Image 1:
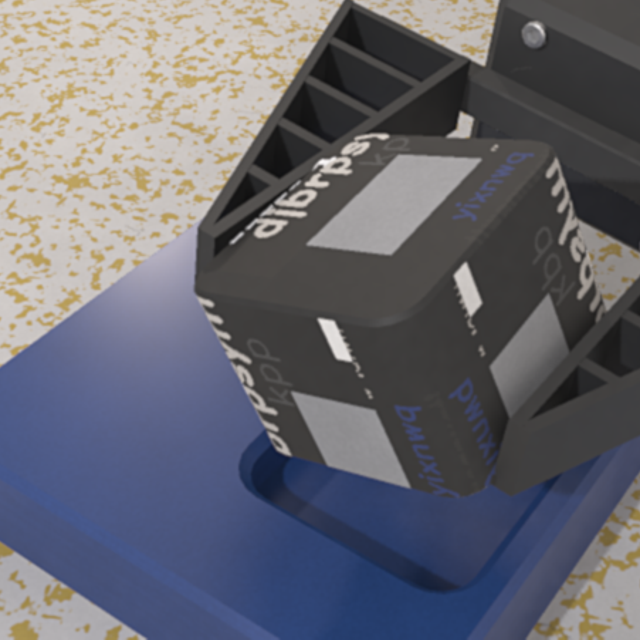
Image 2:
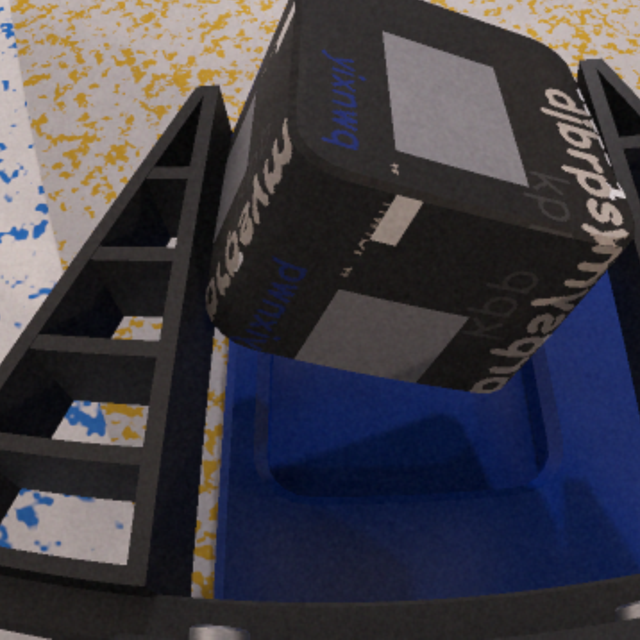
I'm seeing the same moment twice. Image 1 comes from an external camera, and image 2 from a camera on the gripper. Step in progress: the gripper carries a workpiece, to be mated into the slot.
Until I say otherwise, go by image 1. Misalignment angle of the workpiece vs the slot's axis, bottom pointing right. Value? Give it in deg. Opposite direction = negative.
21.0
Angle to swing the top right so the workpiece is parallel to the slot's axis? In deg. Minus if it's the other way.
21.0
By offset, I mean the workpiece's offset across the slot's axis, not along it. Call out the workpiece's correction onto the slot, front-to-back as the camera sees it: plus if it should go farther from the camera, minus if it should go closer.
+9.0 mm
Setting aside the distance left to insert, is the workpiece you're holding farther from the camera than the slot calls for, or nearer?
Nearer
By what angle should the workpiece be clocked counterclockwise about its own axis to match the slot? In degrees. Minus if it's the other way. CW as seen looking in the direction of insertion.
1.5
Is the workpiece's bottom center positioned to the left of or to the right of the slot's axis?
Right
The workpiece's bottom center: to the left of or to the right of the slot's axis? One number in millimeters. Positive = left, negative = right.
-3.9
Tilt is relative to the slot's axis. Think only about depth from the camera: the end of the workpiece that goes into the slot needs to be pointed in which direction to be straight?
Away from the camera
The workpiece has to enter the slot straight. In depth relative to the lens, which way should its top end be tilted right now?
Toward the lens
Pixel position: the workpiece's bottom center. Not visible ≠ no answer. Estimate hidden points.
(441, 380)
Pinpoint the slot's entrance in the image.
(414, 448)
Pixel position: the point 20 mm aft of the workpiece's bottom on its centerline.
(399, 280)
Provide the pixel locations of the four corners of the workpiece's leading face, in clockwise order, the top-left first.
(413, 285), (617, 313), (477, 505), (265, 447)
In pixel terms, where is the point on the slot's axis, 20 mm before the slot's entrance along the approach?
(417, 365)
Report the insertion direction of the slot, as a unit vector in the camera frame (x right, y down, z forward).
[-0.04, 0.80, 0.60]
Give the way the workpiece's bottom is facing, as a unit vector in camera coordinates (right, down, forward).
[0.32, 0.82, 0.48]
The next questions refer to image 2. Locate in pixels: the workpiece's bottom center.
(360, 255)
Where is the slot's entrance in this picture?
(404, 368)
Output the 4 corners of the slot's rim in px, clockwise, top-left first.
(273, 262), (515, 258), (557, 478), (265, 492)
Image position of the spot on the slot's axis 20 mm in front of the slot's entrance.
(415, 306)
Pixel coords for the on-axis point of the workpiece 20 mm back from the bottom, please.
(419, 159)
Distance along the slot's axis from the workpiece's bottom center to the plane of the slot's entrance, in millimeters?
25.6 mm
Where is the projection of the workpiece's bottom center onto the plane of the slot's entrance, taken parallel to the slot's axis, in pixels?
(355, 340)
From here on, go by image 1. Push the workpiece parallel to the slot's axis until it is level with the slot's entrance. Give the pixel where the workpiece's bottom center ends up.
(434, 489)
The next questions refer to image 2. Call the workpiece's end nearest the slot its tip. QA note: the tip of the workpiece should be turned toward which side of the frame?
Right
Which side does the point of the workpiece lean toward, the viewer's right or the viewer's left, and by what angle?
The viewer's left, 19.5°
